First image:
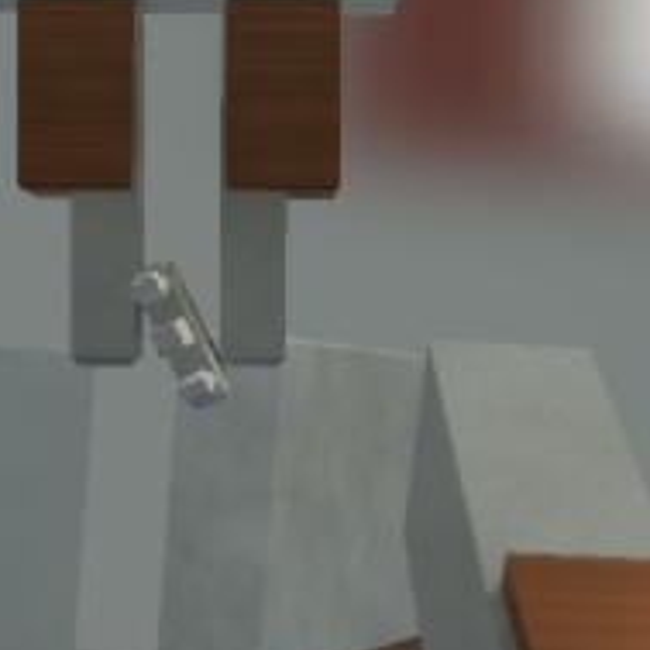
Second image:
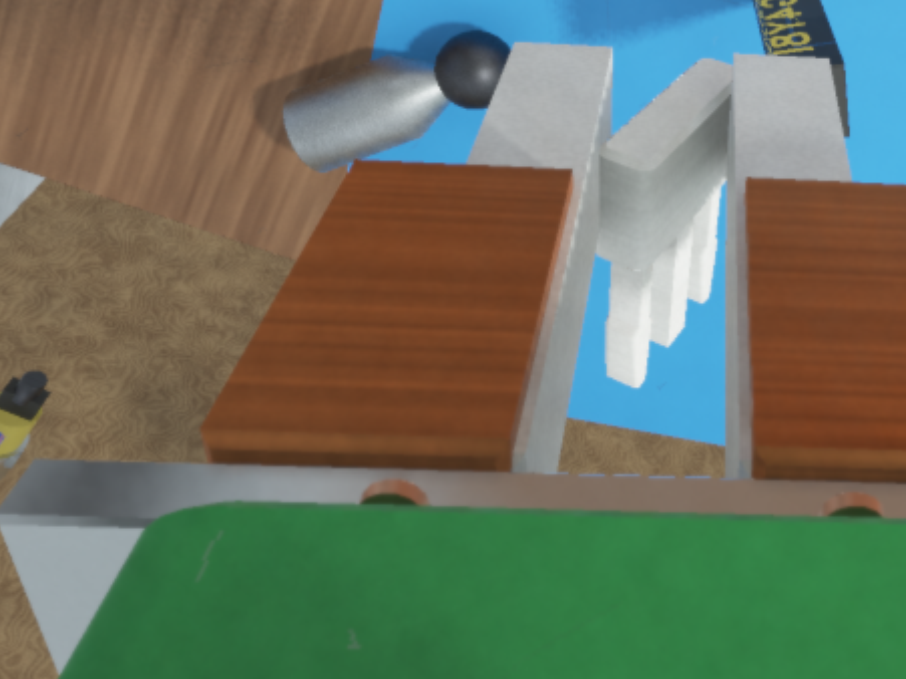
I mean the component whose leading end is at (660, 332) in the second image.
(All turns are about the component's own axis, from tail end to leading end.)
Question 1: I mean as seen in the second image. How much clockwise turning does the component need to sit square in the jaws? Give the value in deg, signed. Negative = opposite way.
-26
